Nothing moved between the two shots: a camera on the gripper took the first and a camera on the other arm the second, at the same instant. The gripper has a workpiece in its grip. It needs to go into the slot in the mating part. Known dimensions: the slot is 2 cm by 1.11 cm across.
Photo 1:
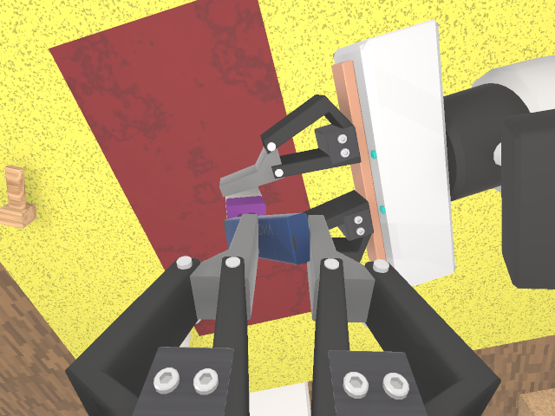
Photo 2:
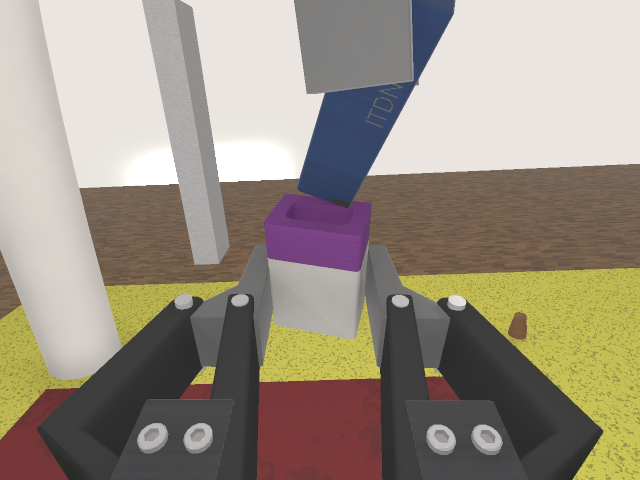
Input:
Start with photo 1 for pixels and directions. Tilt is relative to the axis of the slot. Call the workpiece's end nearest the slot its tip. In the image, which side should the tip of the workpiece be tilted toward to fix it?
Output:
Right

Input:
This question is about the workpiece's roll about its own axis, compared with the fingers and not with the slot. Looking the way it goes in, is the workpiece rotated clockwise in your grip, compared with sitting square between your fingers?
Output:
No

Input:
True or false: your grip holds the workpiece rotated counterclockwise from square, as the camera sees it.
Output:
True

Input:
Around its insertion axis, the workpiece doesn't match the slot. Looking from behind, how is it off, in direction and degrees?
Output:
Counter-clockwise by 3°

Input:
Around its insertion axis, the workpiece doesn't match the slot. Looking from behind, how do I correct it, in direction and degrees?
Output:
Clockwise by 3°

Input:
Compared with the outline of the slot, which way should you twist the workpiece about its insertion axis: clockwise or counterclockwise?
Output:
Twist it clockwise.

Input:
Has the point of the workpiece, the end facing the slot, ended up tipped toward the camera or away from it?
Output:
Away from it

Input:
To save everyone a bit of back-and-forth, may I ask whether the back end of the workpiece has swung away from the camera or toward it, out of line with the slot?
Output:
Toward

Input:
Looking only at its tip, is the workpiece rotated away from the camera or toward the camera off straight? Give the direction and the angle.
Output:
Away from the camera, 19°

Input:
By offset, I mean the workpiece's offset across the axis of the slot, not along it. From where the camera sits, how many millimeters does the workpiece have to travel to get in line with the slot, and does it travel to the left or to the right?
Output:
8 mm, to the right

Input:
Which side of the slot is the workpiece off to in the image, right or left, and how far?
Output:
Left, 8 mm
